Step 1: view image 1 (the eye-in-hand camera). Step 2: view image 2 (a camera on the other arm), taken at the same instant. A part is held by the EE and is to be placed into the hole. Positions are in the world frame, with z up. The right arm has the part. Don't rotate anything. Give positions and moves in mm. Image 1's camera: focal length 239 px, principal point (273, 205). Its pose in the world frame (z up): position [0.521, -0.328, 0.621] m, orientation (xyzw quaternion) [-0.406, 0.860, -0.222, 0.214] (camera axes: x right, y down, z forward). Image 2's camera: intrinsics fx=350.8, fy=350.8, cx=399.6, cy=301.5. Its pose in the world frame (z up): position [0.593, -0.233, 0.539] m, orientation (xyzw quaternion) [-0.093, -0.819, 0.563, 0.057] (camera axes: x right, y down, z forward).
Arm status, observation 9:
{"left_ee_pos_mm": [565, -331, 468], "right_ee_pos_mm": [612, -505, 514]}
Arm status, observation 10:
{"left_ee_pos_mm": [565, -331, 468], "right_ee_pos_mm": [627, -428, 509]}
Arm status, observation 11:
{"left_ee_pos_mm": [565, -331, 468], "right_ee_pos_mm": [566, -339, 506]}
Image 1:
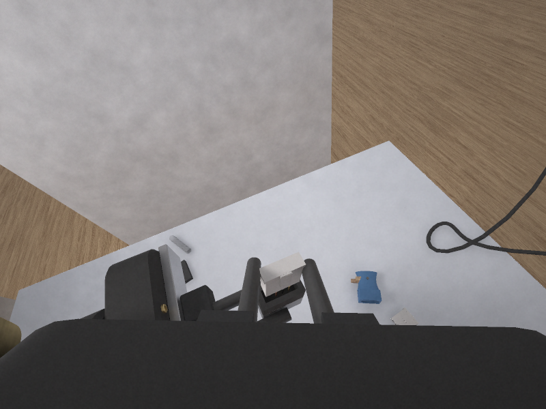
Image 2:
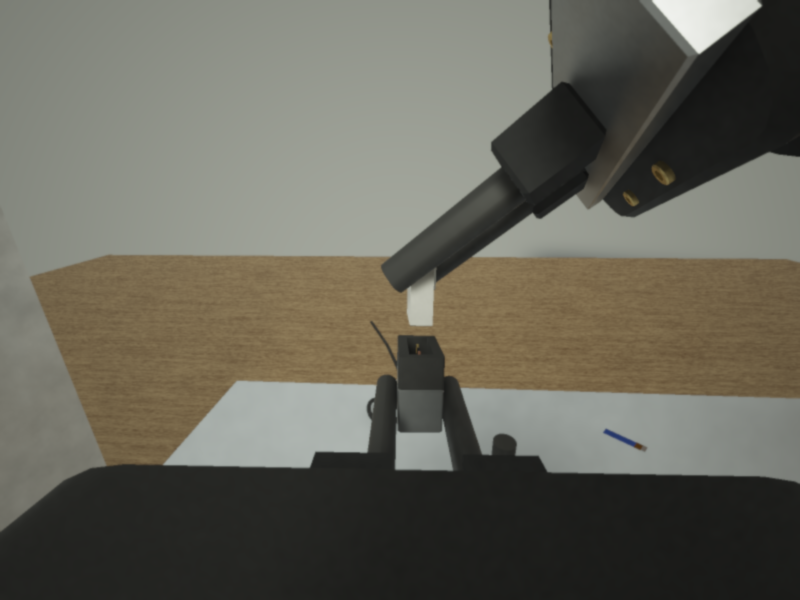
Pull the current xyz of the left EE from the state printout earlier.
[565, -331, 468]
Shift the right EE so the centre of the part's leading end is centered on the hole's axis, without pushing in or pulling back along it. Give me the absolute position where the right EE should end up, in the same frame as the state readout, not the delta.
[566, -339, 506]
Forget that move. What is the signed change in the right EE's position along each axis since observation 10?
[-61, 89, -3]
